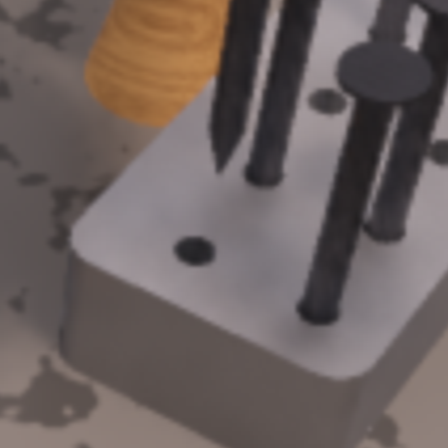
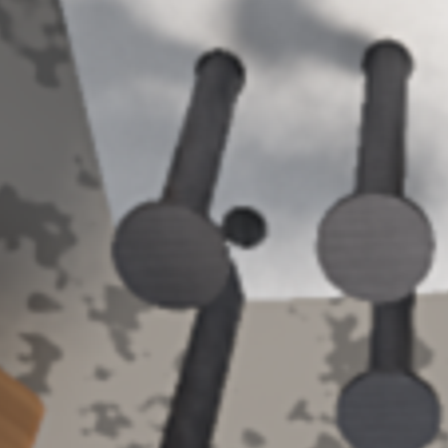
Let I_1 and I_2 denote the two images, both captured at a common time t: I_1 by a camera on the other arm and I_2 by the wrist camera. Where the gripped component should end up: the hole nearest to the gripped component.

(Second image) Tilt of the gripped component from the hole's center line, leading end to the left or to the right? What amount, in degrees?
1° right

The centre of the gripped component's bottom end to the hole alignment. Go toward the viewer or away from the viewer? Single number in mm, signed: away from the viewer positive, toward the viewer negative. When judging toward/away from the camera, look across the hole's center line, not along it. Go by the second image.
2.3
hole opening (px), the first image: (195, 251)
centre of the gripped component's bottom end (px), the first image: (219, 173)
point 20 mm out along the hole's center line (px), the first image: (218, 127)
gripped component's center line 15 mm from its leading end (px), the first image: (237, 72)
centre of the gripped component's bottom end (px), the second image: (232, 261)
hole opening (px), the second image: (244, 227)
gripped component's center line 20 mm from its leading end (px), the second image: (204, 369)
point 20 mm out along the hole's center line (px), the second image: (224, 326)
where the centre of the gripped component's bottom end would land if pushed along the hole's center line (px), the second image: (243, 208)
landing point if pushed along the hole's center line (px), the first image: (206, 241)

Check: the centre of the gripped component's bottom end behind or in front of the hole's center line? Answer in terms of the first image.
behind

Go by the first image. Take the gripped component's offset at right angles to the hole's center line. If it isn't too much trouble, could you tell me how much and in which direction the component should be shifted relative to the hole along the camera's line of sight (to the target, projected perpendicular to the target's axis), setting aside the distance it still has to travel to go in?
2.1 mm toward the camera
